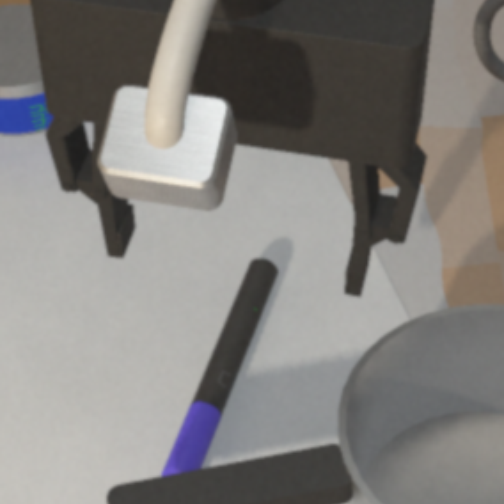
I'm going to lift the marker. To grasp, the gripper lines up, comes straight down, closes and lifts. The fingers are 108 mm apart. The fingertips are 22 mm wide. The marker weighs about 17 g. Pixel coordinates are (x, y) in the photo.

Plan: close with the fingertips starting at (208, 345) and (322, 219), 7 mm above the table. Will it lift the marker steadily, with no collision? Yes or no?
No
